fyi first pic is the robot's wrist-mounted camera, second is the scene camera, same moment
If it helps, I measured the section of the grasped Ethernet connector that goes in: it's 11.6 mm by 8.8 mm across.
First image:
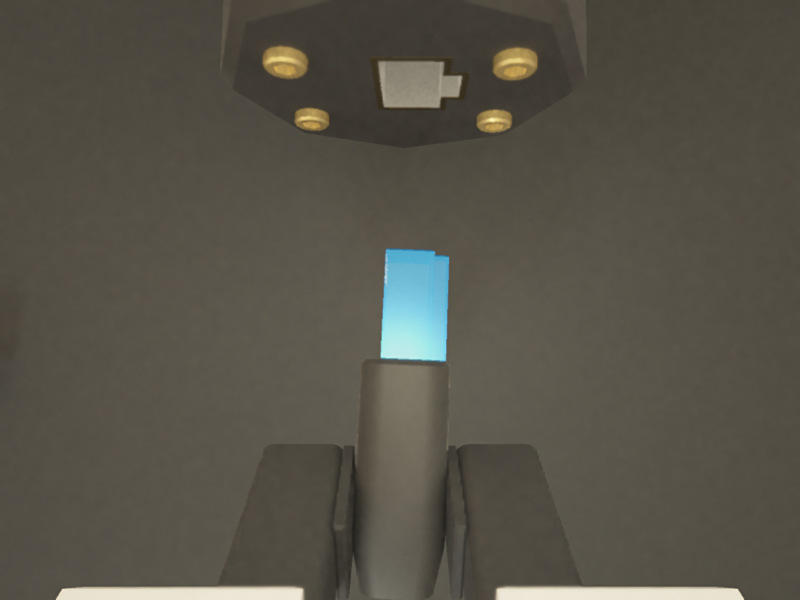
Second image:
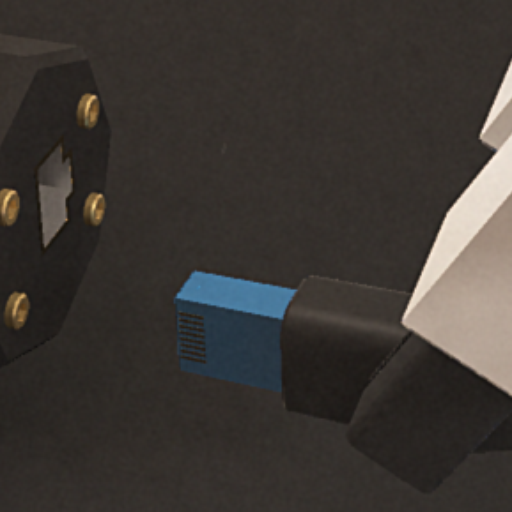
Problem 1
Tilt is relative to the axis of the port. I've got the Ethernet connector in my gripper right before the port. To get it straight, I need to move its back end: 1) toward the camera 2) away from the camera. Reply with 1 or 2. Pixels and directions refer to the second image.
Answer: 2
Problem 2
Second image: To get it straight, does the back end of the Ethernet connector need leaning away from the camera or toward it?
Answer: Away from the camera
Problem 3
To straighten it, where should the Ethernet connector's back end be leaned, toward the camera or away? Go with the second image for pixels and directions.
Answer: It should be leaned away from the camera.
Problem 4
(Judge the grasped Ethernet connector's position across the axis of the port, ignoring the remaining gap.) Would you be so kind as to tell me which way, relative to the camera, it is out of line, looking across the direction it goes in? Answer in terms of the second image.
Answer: Away from the camera
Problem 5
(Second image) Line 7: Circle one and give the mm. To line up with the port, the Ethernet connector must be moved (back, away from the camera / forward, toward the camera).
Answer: Forward, toward the camera, 10 mm
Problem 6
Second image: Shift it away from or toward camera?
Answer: Toward
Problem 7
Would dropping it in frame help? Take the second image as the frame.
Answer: No
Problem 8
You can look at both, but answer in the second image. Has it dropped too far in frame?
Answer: Yes
